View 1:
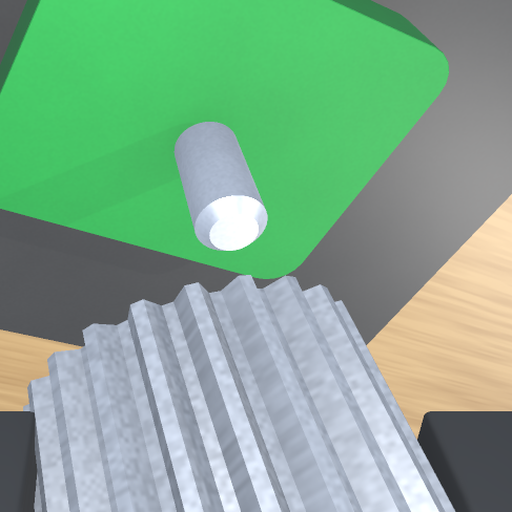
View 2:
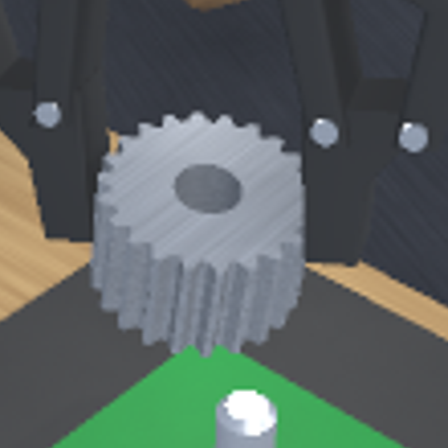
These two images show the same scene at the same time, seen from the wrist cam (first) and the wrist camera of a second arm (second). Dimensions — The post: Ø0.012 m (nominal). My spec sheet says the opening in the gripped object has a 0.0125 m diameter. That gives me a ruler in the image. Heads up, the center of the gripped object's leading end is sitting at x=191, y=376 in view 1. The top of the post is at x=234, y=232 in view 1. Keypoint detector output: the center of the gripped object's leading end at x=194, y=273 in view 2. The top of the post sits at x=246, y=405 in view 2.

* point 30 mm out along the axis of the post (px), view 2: x=252, y=282
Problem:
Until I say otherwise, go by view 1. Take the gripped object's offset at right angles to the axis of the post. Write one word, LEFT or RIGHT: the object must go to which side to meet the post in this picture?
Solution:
RIGHT
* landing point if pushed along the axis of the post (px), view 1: x=159, y=222
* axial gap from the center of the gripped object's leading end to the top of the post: 26.9 mm
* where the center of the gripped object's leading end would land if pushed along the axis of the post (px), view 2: x=192, y=381
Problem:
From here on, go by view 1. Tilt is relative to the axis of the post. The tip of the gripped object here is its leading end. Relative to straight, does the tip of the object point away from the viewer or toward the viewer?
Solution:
toward
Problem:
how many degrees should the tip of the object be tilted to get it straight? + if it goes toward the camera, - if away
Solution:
-10°
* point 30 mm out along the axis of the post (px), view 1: x=292, y=406
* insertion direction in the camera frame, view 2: [-0.01, 0.85, 0.52]
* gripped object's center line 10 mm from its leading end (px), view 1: x=218, y=462
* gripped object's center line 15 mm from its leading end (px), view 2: x=203, y=218
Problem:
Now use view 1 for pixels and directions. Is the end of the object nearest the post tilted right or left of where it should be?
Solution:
left
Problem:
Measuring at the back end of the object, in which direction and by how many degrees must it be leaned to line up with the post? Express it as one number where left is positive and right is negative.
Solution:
+5°
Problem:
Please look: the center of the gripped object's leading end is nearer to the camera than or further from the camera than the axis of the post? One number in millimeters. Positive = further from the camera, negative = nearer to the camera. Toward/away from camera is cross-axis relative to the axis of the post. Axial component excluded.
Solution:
-6.3
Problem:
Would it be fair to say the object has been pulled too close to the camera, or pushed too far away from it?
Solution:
pulled
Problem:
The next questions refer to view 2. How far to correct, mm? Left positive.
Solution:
-10.9 mm
